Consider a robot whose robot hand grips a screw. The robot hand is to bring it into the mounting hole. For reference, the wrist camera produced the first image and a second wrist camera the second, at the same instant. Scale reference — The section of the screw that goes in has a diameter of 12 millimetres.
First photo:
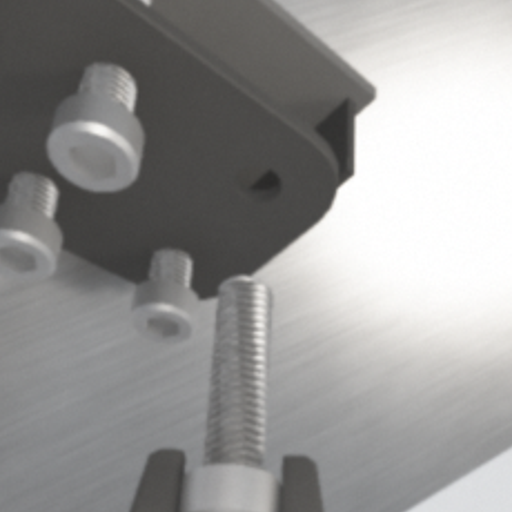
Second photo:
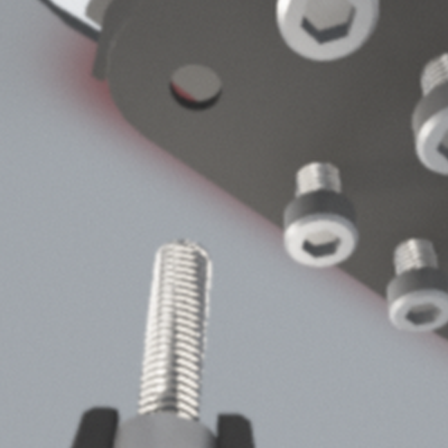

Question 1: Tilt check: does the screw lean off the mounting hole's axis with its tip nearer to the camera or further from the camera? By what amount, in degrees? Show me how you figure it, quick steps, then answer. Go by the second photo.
If it were straight, the screw would be seen about 47° from end-on
It's seen about 48° from end-on
Its rear end leans 48 - 47 = 1° further from the camera, so its tip points nearer to the camera
Answer: 1° nearer

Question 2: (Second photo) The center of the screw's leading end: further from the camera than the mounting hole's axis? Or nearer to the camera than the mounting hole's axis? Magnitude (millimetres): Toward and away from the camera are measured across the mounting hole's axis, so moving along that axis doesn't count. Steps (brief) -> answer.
The second photo: tip at (184, 257), mounting hole at (195, 88)
The first photo: tip at (245, 292), mounting hole at (257, 184)
Let g be the gap along the axis, d the offset away from the second photo's camera, and s the offset to the right in the second photo
s ≈ 0.7 mm
In the second photo it looks 34.2 mm out along the axis: 0.58 g + 0.82 d = 34.2
In the first photo it looks 22.3 mm out along the axis: 0.7 g - 0.71 d = 22.3
Solving: g = 43.2 mm, d = 11.2 mm
Answer: 11.2 mm further
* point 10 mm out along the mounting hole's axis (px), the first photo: (255, 213)
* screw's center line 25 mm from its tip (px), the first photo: (238, 392)
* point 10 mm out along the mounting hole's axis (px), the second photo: (193, 115)
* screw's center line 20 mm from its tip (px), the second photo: (176, 330)
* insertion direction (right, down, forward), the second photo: [0.01, -0.85, 0.53]
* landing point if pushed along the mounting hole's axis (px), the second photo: (195, 128)
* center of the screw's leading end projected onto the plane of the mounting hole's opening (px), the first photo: (257, 149)
